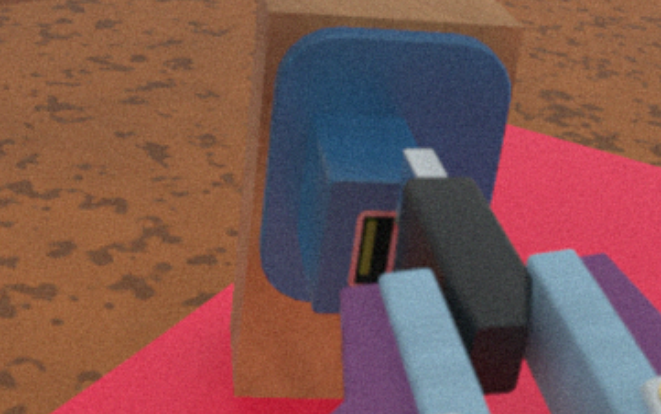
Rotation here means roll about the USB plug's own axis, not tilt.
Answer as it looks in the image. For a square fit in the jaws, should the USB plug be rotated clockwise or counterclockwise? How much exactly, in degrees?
counterclockwise, 7 degrees
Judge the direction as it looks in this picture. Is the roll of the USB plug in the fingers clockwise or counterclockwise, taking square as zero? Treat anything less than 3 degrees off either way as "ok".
clockwise
